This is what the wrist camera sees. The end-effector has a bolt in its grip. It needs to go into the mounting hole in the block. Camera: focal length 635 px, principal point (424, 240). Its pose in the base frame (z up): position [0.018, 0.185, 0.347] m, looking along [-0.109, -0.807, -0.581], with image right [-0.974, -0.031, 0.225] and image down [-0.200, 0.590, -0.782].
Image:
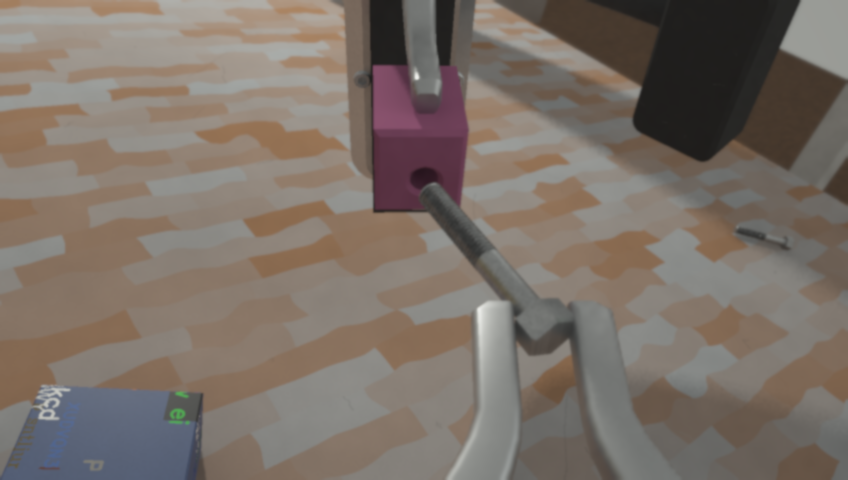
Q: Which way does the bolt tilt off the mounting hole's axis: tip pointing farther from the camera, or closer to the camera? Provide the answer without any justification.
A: Closer

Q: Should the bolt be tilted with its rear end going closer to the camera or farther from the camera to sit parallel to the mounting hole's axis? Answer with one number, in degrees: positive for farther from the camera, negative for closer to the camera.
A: -3

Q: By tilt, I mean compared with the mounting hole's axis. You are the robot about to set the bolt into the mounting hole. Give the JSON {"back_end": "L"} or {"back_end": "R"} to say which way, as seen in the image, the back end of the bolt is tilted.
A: {"back_end": "R"}

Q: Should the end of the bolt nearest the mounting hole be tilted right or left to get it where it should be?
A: right

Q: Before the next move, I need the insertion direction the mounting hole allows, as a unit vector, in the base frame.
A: [0.12, -0.99, 0.12]

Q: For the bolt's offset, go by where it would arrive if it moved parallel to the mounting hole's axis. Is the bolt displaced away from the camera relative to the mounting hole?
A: No

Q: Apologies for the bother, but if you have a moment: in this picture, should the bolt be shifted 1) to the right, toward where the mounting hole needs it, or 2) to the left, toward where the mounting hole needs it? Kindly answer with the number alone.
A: 2

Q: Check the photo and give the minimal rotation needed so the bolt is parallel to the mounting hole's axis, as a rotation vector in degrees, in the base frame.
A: [-5, -4, -25]

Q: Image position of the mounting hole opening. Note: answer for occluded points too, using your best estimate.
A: (424, 182)

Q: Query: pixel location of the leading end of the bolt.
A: (429, 193)

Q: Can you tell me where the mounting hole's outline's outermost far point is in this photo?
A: (425, 193)

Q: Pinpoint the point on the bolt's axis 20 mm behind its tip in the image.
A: (489, 263)

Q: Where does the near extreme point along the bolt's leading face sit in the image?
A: (429, 183)

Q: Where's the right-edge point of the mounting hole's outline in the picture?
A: (438, 180)

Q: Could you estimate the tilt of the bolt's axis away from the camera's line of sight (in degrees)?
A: 49

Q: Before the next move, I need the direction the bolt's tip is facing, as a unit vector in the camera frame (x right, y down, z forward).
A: [-0.48, -0.62, 0.62]

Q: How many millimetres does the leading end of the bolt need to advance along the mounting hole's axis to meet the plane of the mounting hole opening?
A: 7 mm

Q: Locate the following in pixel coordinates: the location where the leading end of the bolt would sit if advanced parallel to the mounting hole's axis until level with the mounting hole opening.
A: (427, 170)
